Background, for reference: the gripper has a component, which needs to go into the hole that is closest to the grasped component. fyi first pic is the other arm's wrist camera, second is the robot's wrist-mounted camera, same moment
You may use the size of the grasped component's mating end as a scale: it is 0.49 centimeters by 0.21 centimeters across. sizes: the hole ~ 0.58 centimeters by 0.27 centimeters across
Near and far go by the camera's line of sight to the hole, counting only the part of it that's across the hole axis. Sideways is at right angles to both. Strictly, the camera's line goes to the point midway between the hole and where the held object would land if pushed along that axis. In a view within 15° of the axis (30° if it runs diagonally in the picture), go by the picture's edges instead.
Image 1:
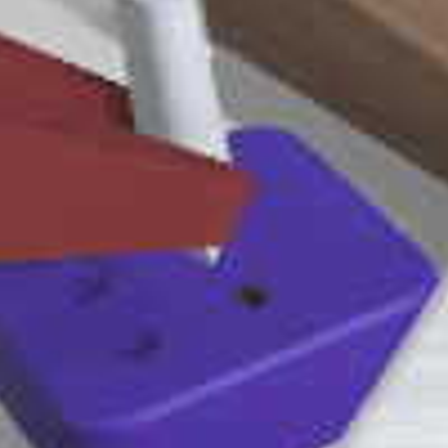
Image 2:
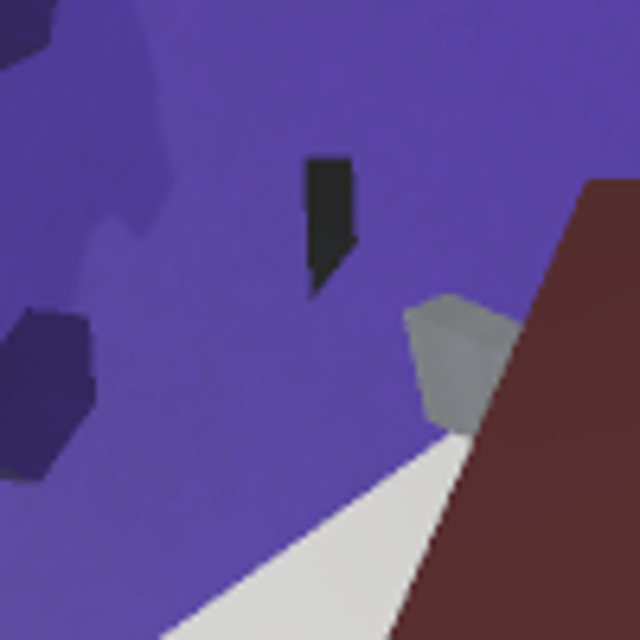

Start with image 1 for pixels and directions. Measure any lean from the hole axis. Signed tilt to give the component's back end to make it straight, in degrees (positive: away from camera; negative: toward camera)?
+3°
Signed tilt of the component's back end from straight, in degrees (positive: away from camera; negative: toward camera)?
-3°
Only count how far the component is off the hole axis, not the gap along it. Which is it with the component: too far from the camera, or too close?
Too close to the camera, 1.8 mm.
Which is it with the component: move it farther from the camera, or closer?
Move it farther from the camera, 1.8 mm.
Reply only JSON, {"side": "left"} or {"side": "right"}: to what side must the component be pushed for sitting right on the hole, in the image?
{"side": "right"}
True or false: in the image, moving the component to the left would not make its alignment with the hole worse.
False
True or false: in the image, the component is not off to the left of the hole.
False
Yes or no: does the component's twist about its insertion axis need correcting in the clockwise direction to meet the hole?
Yes
